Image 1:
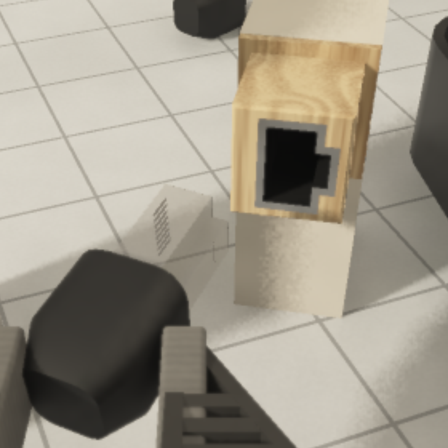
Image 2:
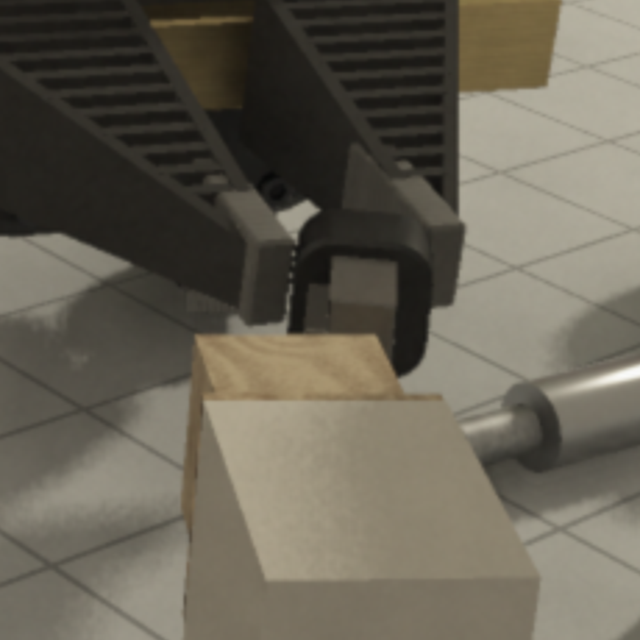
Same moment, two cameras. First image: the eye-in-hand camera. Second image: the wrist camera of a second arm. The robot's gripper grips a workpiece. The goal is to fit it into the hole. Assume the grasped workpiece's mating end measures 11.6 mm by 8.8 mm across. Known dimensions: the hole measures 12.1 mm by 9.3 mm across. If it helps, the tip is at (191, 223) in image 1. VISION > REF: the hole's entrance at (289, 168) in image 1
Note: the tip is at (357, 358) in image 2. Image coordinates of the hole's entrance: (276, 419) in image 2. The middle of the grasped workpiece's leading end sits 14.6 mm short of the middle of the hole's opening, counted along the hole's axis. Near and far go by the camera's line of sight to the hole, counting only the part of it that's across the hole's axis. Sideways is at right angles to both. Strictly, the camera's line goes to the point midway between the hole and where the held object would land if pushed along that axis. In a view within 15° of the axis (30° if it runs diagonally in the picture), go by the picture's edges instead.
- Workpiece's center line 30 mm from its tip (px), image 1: (76, 387)
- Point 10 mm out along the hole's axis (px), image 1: (278, 208)
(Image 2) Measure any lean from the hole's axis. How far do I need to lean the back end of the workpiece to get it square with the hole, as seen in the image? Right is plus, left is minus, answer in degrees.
-9°
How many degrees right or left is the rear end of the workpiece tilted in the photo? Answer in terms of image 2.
9° right.
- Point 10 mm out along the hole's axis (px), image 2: (257, 371)
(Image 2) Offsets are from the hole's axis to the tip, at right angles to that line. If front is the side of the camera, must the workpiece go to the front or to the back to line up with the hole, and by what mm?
To the front, 5.6 mm.
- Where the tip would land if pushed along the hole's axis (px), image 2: (390, 426)
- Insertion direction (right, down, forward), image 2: [0.16, 0.33, -0.93]
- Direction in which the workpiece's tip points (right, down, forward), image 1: [0.43, -0.73, 0.53]
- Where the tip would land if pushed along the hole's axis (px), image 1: (213, 164)
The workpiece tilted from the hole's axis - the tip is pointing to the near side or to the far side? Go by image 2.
Near side
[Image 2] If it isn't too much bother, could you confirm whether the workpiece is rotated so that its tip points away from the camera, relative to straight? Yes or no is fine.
No
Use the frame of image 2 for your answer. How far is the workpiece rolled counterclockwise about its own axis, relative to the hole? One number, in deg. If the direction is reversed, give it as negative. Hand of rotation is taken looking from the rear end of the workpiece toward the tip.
0
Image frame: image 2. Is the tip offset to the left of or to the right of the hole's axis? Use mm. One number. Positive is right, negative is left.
9.4
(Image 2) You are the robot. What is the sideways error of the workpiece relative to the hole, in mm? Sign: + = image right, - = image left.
+9.4 mm
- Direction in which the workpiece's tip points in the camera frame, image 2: [-0.07, 0.22, -0.97]
